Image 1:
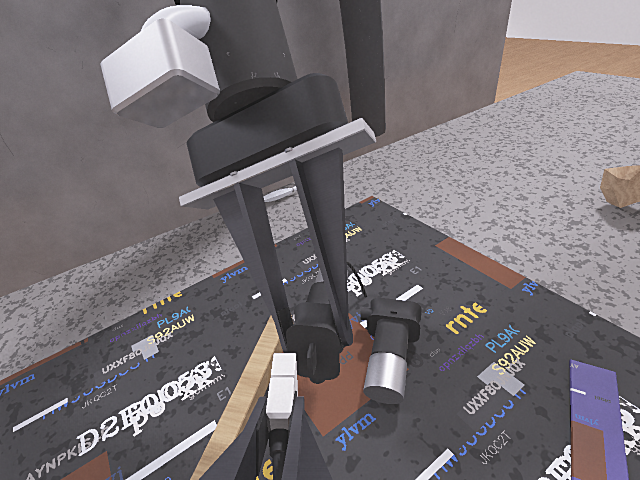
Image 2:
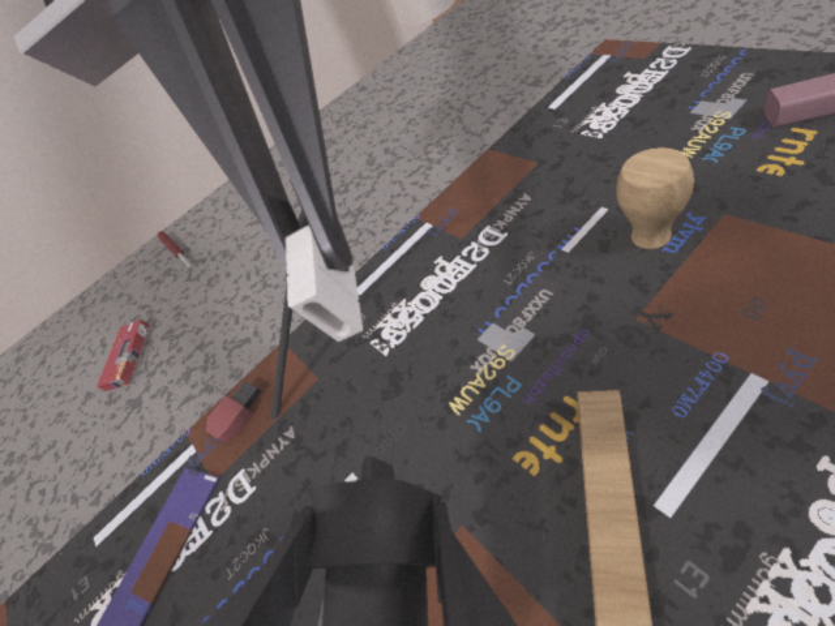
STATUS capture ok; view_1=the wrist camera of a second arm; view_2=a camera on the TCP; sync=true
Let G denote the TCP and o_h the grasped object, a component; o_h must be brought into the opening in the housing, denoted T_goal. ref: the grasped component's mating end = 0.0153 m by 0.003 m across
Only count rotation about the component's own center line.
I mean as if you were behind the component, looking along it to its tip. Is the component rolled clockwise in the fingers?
no
